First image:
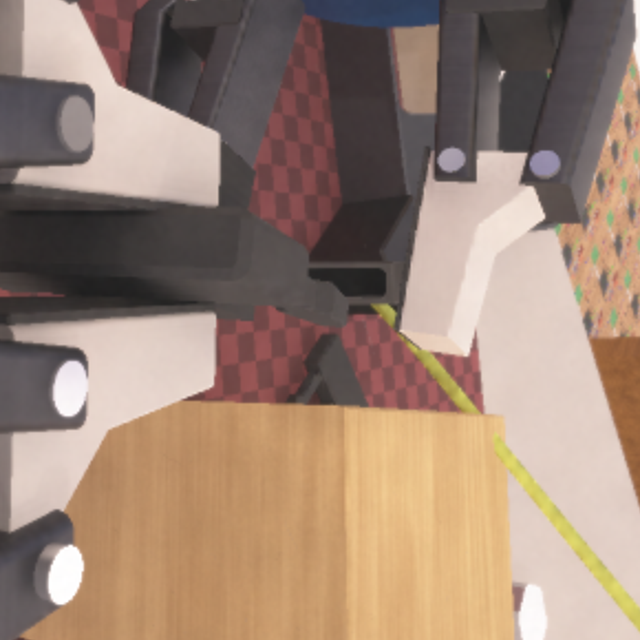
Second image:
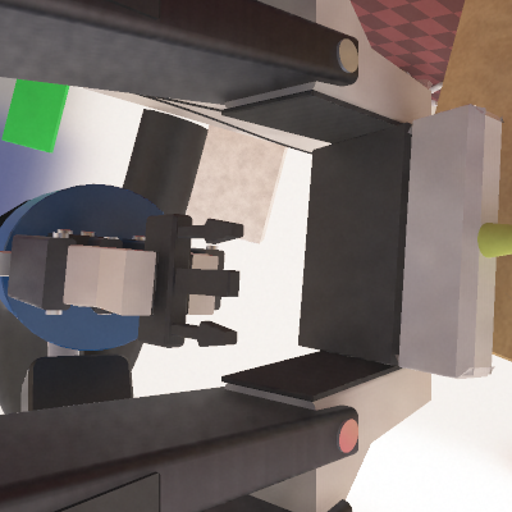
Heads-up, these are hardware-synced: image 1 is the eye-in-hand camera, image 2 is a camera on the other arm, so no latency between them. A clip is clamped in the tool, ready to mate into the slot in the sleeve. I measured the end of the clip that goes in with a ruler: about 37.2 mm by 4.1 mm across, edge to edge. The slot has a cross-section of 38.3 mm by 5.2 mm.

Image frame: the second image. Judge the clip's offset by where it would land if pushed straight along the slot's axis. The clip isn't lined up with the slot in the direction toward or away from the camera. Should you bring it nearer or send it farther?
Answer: Nearer

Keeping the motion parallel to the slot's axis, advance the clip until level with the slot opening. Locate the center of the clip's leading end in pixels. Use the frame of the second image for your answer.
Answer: (328, 289)

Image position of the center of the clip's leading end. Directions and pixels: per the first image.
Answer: (231, 306)

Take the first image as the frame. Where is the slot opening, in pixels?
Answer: (282, 282)

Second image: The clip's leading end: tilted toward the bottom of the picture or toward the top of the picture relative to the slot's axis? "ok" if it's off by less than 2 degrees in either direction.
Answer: ok

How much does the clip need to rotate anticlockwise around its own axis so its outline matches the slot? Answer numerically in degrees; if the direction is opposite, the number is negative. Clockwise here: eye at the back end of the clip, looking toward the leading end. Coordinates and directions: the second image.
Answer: 2

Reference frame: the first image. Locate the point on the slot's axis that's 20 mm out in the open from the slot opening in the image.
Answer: (240, 283)

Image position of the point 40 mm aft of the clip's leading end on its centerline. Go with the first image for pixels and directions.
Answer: (85, 247)

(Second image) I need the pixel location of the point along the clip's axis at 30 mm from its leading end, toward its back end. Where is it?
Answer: (174, 280)

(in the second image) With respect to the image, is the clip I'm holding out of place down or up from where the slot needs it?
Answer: down

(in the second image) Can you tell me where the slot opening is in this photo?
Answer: (319, 247)

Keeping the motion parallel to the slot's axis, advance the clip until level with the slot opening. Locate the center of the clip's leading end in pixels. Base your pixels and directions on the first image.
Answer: (327, 299)

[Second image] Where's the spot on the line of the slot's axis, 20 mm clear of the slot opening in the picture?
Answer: (271, 249)

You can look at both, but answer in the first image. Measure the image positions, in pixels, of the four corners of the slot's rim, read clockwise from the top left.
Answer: (191, 268), (385, 268), (386, 297), (191, 294)

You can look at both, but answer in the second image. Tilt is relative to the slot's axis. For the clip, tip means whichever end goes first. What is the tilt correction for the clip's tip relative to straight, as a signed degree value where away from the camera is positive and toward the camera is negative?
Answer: -11°

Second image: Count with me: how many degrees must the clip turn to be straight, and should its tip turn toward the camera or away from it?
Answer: 11 degrees, toward the camera.

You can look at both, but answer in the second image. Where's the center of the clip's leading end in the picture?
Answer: (234, 283)
